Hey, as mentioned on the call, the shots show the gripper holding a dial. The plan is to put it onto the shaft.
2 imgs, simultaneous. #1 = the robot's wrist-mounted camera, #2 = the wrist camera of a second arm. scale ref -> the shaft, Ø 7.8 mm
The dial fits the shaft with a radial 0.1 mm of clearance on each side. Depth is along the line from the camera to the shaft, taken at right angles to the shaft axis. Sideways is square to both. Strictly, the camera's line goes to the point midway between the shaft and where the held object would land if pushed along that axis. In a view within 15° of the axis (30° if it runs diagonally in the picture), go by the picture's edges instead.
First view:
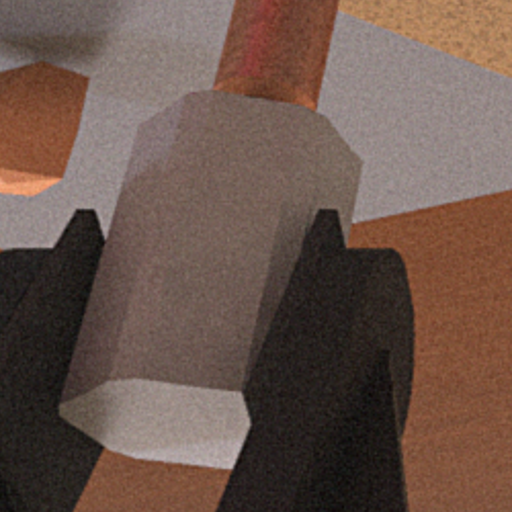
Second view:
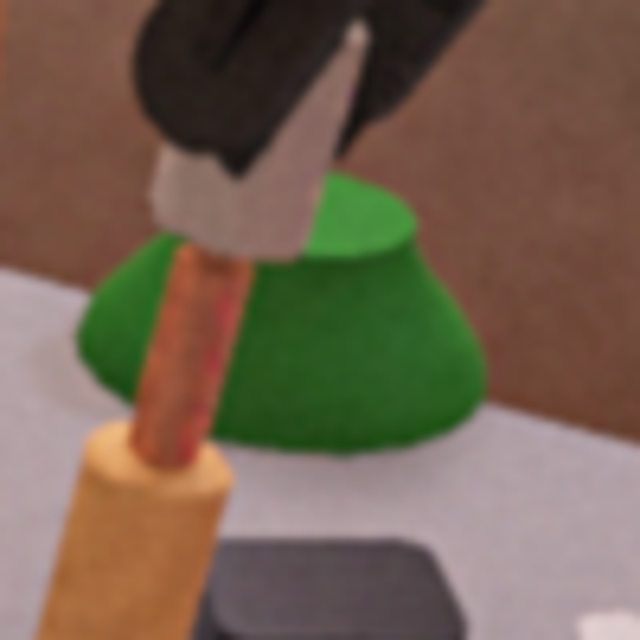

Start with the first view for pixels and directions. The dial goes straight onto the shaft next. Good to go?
Yes. It's lined up and straight, so slide it straight on.
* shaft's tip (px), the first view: (261, 115)
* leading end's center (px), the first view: (253, 146)
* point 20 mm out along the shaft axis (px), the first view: (204, 357)
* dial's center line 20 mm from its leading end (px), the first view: (194, 395)
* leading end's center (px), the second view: (226, 226)
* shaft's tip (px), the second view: (217, 252)
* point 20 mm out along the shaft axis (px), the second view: (270, 61)
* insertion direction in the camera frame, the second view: [-0.24, 0.90, 0.35]
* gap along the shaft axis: 3 mm
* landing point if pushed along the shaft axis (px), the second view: (218, 252)
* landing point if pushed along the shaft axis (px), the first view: (260, 114)

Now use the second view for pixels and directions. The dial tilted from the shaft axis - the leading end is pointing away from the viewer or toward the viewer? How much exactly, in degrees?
0°

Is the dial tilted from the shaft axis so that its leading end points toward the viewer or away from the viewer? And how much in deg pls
0°
